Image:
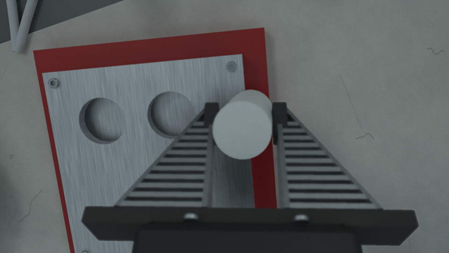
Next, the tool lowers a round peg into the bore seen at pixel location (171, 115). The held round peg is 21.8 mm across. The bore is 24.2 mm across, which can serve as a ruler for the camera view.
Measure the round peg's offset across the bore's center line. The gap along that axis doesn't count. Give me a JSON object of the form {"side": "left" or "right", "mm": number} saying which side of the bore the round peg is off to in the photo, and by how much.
{"side": "right", "mm": 40}
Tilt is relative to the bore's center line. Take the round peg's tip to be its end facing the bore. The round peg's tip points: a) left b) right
b
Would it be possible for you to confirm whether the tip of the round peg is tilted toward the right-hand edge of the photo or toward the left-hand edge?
It is tilted toward the right-hand edge.
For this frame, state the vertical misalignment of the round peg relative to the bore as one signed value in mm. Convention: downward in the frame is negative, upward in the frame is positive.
+2 mm
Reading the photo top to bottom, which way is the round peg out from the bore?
Toward the top
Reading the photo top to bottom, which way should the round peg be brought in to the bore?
Toward the bottom
